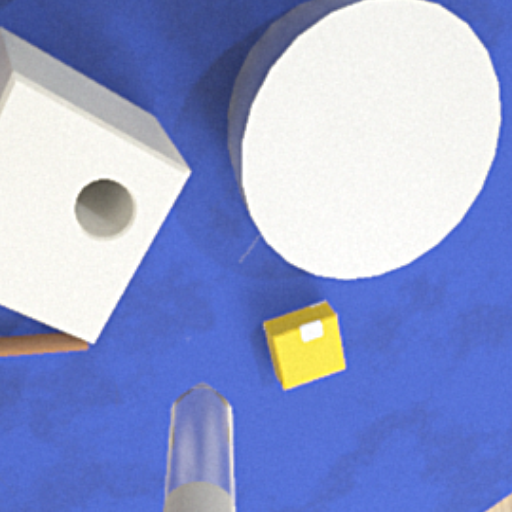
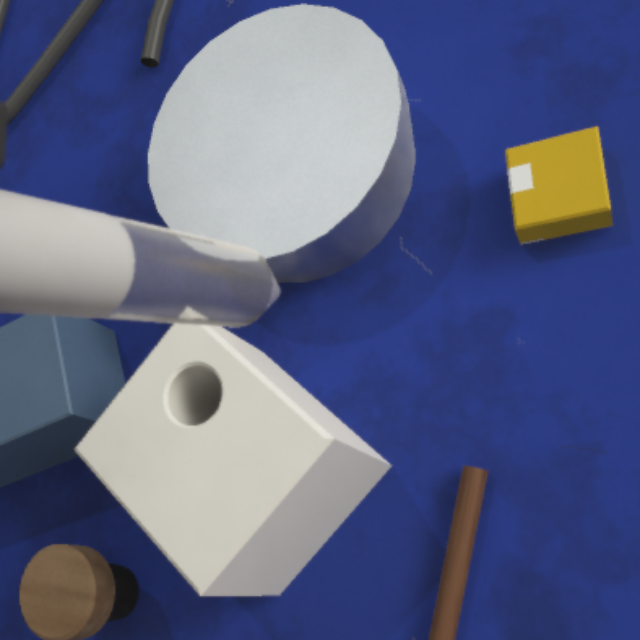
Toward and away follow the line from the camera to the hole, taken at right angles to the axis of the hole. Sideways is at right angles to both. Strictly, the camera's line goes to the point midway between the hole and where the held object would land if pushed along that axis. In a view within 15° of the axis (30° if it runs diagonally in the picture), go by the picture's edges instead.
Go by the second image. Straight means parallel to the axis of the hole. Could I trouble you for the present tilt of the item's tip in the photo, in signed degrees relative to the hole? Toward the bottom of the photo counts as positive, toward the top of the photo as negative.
-14°

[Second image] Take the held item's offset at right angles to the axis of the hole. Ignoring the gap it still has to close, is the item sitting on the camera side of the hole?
Yes

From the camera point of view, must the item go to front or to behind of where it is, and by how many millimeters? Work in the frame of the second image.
To behind, 22.1 mm

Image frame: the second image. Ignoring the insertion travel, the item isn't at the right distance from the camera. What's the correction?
Move it farther from the camera.

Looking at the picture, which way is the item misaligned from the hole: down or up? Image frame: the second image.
Up

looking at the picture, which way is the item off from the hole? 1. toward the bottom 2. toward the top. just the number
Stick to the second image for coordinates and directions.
2
